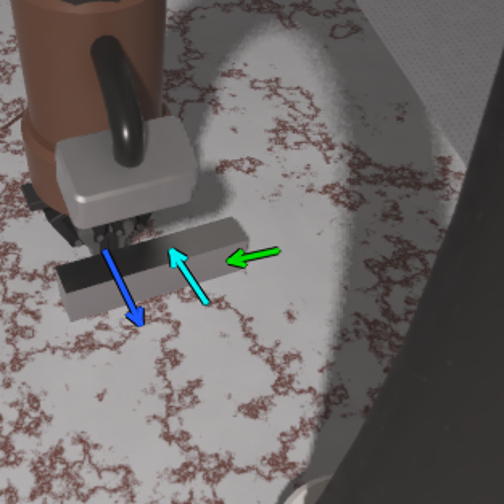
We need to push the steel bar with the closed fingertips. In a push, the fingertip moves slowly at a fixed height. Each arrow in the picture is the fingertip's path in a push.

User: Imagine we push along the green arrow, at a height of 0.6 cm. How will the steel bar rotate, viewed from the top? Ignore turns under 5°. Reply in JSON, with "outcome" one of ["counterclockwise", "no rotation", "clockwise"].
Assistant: {"outcome": "no rotation"}
